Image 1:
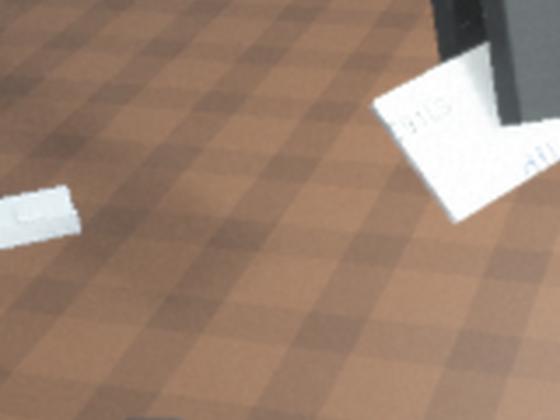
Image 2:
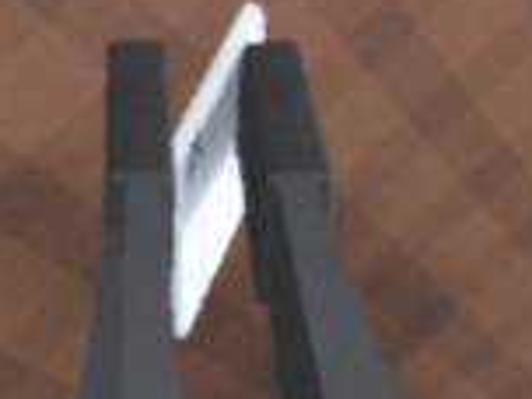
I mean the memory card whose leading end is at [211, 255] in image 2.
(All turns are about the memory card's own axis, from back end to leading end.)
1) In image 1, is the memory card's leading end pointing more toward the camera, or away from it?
toward
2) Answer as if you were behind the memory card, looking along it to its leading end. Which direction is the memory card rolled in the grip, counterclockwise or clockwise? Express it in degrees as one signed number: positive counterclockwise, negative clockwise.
-24
